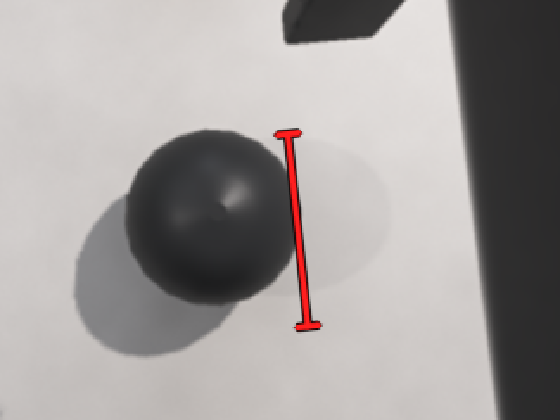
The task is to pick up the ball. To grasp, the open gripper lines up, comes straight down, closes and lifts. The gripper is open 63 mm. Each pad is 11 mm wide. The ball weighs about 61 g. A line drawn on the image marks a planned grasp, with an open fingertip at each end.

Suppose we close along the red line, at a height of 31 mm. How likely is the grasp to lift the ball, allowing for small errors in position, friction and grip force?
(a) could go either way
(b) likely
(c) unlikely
c
